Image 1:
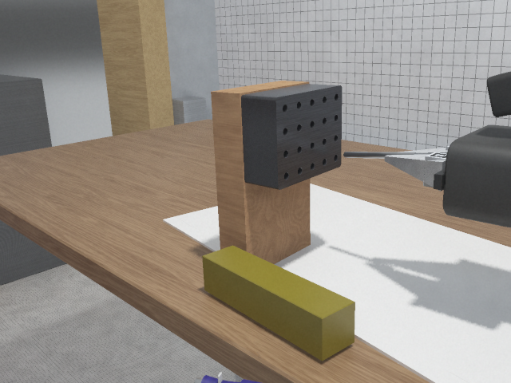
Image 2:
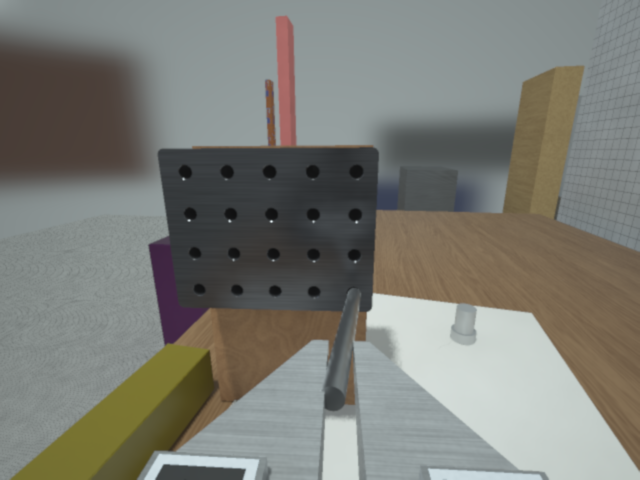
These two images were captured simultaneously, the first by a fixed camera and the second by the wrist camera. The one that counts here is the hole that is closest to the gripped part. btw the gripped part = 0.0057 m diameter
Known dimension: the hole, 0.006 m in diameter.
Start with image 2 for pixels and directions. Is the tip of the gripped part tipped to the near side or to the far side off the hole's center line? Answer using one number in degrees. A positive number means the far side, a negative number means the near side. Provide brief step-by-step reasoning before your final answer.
Tip at (354, 292)
50 mm back along its center line: (343, 346)
If it were straight, that would be at (362, 368)
The difference has a component of 21.9 px to the near side
At about 3.01 px/mm, that's 21.9 / 3.01 = 7.3 mm
Its tail end leans asin(7.3 / 50) = 8° that way, so its tip points to the far side
Final answer: 8

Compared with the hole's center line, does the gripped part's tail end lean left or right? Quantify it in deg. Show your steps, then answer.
Tip at (354, 292)
50 mm back along its center line: (343, 346)
If it were straight, that would be at (362, 368)
The difference has a component of 17.2 px left
At about 3.5 px/mm, that's 17.2 / 3.5 = 4.9 mm
Its tail end leans asin(4.9 / 50) = 6° that way, so its tip points right
Final answer: Left, 6°

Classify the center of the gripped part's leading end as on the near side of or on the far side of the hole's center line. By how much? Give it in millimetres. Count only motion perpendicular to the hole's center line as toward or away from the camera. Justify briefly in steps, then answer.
Image 2: tip at (354, 292), hole at (353, 293)
Image 1: tip at (344, 154), hole at (336, 158)
Let g be the gap along the axis, d the offset away from image 2's camera, and s the offset to the right in image 2
s ≈ 0.7 mm
In image 2 it looks -0.1 mm out along the axis: 0.43 g + 0.9 d = -0.1
In image 1 it looks 6.8 mm out along the axis: 0.85 g + 0.2 d + 0.49 s = 6.8
Solving: g = 8.6 mm, d = -4.2 mm
Final answer: Near side, 4.2 mm
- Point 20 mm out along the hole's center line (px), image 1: (354, 160)
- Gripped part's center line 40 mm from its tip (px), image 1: (380, 155)
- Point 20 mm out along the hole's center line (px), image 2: (355, 314)
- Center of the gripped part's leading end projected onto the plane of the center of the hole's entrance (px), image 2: (354, 284)
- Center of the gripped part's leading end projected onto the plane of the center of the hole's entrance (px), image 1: (336, 153)
